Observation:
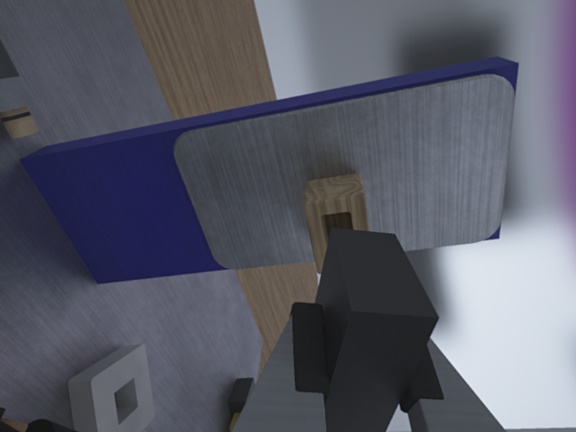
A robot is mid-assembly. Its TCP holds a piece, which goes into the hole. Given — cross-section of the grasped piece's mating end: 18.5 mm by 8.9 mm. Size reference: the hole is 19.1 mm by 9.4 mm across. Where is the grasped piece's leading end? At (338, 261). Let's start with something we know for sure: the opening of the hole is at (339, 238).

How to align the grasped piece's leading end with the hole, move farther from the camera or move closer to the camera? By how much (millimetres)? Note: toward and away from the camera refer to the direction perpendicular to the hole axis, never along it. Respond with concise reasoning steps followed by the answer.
Tip at (338, 261), hole at (339, 238)
Gap along the axis ≈ 9.5 mm
Pushed straight in, it lands at (337, 242)
Its miss has a component of 4.1 px farther from the camera
Scale that way ≈ 2.55 px/mm
Offset = 4.1 / 2.55 = 1.6 mm
Answer: Closer, 1.6 mm
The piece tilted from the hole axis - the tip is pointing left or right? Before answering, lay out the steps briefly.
Tip at (338, 261)
30 mm back along its center line: (357, 342)
If it were straight, that would be at (343, 344)
The difference has a component of 14.6 px right
At about 4.48 px/mm, that's 14.6 / 4.48 = 3.3 mm
Its rear end leans asin(3.3 / 30) = 6° that way, so its tip points left
Answer: Left
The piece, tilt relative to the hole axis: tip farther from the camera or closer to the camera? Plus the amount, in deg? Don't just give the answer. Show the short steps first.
Tip at (338, 261)
30 mm back along its center line: (357, 342)
If it were straight, that would be at (343, 344)
The difference has a component of 0.8 px closer to the camera
At about 2.97 px/mm, that's 0.8 / 2.97 = 0.3 mm
Its rear end leans asin(0.3 / 30) = 1° that way, so its tip points farther from the camera
Answer: Farther, 1°
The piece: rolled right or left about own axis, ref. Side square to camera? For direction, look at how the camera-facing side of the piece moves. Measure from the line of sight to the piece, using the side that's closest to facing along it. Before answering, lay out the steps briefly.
Across its tip, its midline runs from (324, 260) to (352, 262)
Square to the camera, that would run from (324, 264) to (352, 258)
So it's rolled about 22° right
Answer: Right
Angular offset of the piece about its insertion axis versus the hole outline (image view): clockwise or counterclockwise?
clockwise
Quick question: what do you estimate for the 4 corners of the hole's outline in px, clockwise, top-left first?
(320, 215), (350, 211), (357, 260), (329, 263)
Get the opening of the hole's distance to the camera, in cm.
11.4 cm
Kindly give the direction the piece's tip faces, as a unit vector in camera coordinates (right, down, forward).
[-0.02, -0.50, 0.87]
